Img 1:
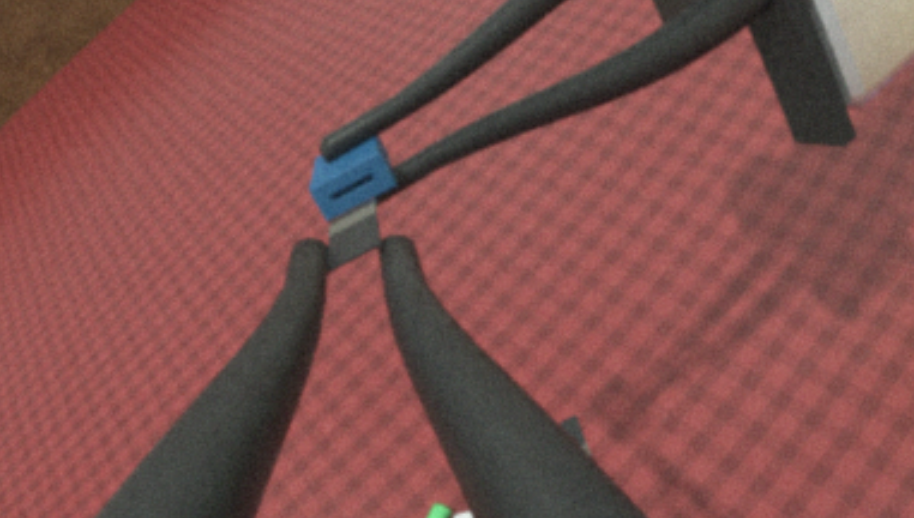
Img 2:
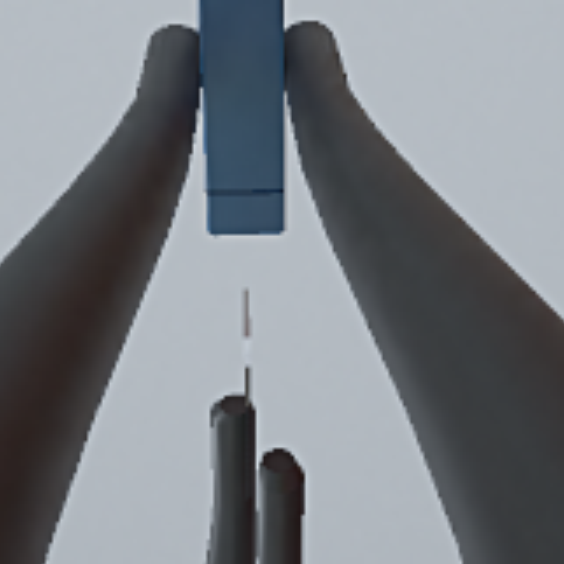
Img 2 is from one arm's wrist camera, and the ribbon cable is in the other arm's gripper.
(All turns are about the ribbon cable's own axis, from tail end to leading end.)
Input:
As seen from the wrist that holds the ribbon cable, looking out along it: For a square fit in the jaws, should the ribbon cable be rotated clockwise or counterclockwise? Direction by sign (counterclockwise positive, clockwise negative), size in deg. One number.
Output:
-27

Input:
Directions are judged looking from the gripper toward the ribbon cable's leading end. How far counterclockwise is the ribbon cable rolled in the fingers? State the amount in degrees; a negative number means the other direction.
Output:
27

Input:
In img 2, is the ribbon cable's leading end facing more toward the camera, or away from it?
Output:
Toward

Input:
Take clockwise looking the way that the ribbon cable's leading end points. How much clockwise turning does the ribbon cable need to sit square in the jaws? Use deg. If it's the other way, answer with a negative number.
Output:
27

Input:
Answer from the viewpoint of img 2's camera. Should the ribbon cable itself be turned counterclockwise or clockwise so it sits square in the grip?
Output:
Counterclockwise
